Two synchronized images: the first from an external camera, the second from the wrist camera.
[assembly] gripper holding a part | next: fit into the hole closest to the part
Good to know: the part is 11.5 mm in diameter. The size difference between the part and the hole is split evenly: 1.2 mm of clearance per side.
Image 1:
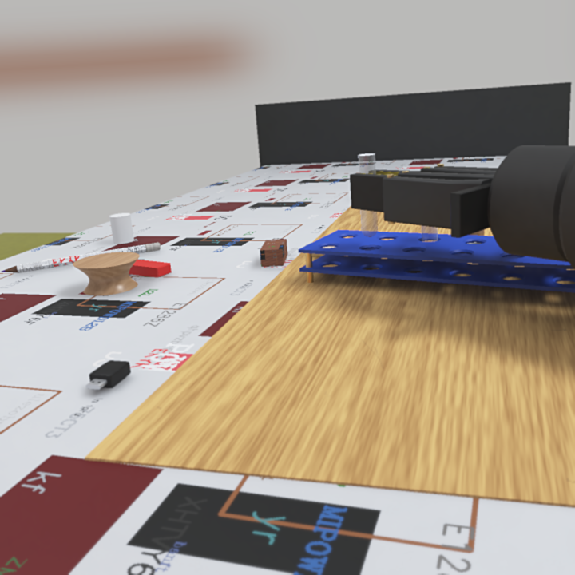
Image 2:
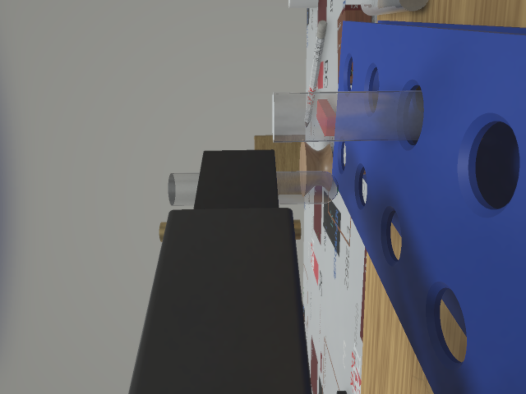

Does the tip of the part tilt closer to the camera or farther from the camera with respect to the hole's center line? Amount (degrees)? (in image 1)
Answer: 0 degrees
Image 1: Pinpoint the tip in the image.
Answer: (369, 236)
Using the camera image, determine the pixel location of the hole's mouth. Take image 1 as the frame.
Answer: (370, 247)
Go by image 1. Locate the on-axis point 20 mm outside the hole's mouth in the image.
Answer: (369, 220)
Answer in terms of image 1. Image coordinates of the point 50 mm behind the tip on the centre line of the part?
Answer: (367, 166)
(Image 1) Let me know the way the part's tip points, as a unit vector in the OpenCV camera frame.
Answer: [0.07, 0.96, 0.28]
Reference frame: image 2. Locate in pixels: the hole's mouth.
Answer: (360, 186)
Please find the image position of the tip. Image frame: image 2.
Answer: (338, 187)
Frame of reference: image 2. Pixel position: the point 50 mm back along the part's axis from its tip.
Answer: (195, 189)
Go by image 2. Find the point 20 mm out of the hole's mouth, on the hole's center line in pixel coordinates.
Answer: (303, 187)
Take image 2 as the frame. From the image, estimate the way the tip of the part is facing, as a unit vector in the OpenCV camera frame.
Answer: [1.00, -0.01, 0.01]
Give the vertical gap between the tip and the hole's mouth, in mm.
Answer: 7.9 mm
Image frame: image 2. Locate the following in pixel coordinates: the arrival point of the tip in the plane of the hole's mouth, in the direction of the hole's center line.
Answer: (360, 186)
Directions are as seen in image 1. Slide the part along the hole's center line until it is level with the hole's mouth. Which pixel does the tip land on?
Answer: (370, 247)
